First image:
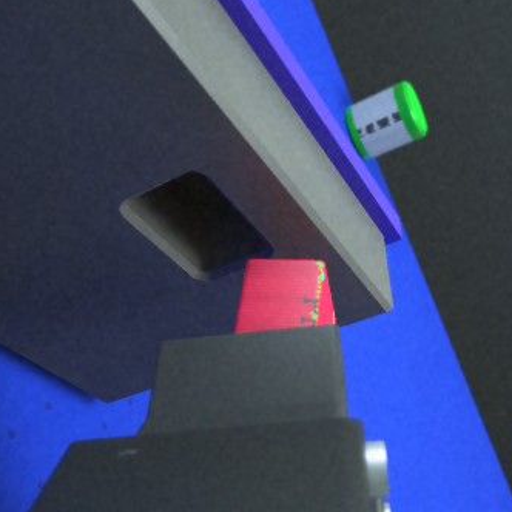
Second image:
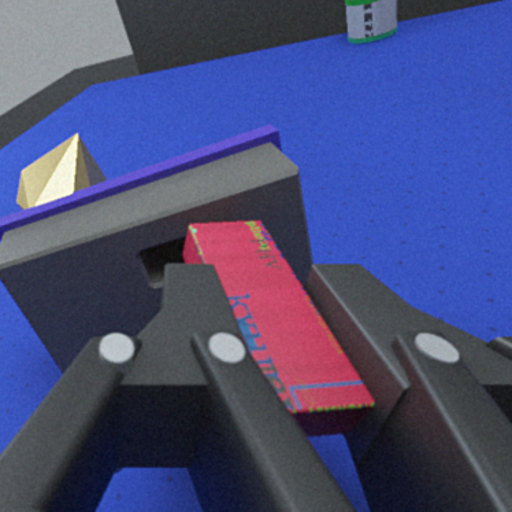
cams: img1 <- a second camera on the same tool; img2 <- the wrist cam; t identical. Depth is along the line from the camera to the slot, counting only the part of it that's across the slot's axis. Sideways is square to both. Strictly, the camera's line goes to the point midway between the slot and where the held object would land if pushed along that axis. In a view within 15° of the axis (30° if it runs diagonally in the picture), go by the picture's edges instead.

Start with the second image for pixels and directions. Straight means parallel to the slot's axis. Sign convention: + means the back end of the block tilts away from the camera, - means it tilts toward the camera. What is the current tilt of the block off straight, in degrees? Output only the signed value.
+10

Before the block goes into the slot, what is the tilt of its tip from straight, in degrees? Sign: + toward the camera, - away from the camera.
+10°

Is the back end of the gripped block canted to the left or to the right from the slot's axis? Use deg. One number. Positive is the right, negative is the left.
0

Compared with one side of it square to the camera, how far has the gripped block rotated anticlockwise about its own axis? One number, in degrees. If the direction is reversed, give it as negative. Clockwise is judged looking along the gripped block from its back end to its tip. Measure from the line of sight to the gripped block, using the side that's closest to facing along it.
-29

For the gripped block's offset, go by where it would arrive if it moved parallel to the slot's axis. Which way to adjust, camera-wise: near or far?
Far.

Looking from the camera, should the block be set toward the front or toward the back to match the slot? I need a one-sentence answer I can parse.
It should be set toward the back.

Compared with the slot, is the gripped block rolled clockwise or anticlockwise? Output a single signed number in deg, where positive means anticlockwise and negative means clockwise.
-21

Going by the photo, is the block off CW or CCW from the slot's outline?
It's off 21° CW.
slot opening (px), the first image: [199, 231]
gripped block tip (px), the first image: [293, 292]
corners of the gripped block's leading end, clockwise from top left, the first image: [245, 258], [324, 259], [336, 321], [268, 319]
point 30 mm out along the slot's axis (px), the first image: [187, 417]
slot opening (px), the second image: [179, 260]
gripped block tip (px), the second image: [220, 238]
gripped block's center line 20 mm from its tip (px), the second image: [255, 310]
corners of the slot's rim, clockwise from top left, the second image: [138, 253], [207, 232], [218, 267], [152, 286]
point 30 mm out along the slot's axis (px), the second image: [207, 356]
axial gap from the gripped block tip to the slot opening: 7 mm
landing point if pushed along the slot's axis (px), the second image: [212, 221]
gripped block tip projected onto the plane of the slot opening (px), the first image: [292, 253]

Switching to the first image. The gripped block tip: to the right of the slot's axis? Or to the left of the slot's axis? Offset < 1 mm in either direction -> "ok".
right

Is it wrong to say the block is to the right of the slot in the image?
No

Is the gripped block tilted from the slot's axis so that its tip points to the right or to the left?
right

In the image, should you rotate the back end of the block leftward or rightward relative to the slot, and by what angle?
Rightward, 8°
